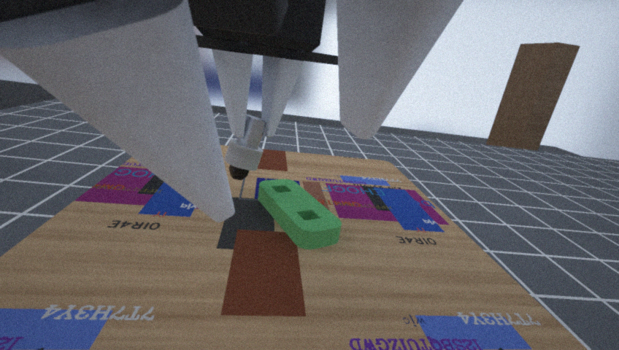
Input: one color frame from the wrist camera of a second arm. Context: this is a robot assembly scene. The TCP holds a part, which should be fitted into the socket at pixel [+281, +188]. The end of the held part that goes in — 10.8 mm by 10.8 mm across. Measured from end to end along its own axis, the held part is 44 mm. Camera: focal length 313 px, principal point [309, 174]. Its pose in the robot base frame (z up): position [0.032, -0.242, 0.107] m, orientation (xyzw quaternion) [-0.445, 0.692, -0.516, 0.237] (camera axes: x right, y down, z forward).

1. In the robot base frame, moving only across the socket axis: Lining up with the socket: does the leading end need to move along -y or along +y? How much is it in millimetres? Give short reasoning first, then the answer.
Move right ≈ 32.7 mm, along [-0.39, -0.92, 0.00]
Move farther from the camera ≈ 7.3 mm, along [0.92, -0.39, 0.00]
y: 32.7 × -0.92 + 7.3 × -0.39 = -32.9 mm
Final answer: 32.9 mm -y
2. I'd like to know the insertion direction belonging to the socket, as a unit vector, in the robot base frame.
[0.00, 0.00, -1.00]
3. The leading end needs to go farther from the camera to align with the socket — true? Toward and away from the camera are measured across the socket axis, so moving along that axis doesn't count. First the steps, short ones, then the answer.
Leading end at [236, 178], socket at [281, 188]
Gap along the axis ≈ 8.7 mm
Pushed straight in, it lands at [235, 189]
Its miss has a component of 4.1 px closer to the camera
Scale that way ≈ 0.57 px/mm
Offset = 4.1 / 0.57 = 7.2 mm
Final answer: yes
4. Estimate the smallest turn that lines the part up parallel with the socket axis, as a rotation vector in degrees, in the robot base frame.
[-16, 0, 0]
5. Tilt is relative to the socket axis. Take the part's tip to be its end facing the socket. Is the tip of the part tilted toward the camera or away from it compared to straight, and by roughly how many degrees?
Toward the camera, 6°
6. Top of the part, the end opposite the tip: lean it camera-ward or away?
Camera-ward
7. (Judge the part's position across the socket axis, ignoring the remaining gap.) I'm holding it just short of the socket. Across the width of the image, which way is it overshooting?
To the left.
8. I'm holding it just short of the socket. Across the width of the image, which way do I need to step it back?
To the right.
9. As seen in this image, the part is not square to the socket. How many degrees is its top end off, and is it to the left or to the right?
14 degrees, to the right
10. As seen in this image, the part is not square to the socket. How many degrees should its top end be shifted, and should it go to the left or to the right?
14 degrees, to the left
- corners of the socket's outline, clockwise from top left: [271, 186], [285, 184], [291, 191], [277, 192]
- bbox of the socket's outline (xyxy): [271, 184, 291, 192]
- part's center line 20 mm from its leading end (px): [245, 151]
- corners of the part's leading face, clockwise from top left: [230, 175], [238, 177], [241, 180], [233, 178]
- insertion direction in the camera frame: [-0.13, 0.93, 0.35]
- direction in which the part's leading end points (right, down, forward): [-0.36, 0.91, 0.20]
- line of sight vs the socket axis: 66°
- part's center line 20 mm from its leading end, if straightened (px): [237, 150]
